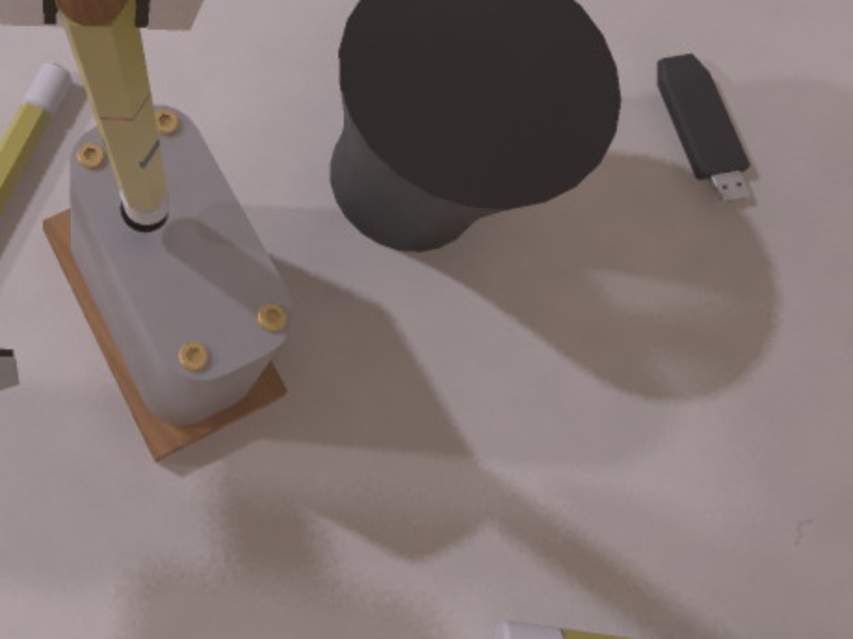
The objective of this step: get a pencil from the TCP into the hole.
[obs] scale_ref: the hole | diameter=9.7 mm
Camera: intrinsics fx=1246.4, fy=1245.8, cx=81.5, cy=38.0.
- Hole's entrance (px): [144, 208]
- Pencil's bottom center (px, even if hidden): [147, 202]
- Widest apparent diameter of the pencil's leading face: 35 px
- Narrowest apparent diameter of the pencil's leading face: 35 px
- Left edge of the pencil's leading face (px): [129, 200]
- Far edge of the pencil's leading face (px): [149, 185]
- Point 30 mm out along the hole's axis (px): [153, 154]
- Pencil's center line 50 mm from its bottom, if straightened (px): [163, 99]
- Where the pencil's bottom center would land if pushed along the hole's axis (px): [144, 217]

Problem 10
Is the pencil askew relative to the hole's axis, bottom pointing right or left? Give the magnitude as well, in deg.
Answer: Right, 5 degrees

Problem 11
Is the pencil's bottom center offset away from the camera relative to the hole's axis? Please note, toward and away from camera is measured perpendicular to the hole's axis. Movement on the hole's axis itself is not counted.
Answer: No

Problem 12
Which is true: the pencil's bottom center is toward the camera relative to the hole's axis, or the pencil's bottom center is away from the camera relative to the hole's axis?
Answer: Toward

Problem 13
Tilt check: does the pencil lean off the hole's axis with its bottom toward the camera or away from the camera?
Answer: Away

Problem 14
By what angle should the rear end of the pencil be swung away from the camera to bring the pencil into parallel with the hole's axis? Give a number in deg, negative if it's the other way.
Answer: 8
